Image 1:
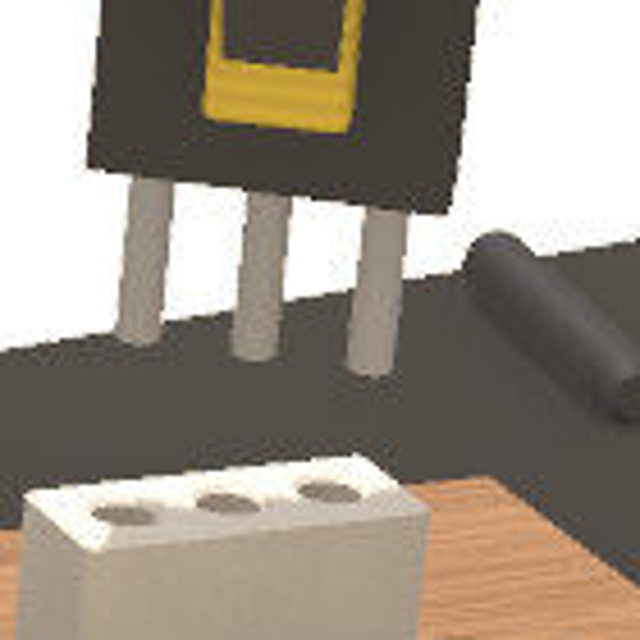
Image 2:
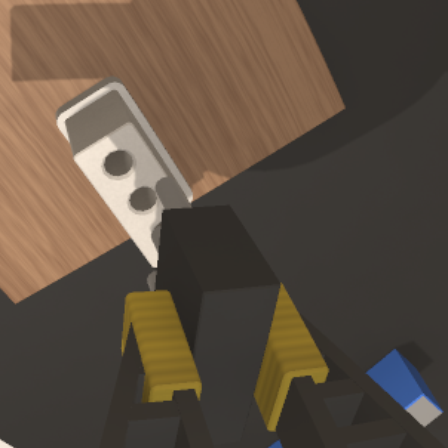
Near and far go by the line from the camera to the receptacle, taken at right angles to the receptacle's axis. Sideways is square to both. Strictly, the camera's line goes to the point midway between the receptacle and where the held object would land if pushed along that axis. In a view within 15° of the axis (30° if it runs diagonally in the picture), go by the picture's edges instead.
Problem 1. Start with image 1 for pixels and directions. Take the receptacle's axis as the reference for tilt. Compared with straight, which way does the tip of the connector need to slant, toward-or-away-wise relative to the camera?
Toward the camera
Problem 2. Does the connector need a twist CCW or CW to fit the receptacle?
It needs a 33° twist CCW.
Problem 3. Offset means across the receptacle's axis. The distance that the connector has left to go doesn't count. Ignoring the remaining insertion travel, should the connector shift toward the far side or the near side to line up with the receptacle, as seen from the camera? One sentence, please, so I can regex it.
It should shift toward the far side.
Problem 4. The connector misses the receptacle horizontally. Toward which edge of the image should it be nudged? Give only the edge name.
left
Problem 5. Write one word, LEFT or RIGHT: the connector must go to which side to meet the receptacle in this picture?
LEFT
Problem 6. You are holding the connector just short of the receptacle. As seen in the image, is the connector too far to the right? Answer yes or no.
Yes
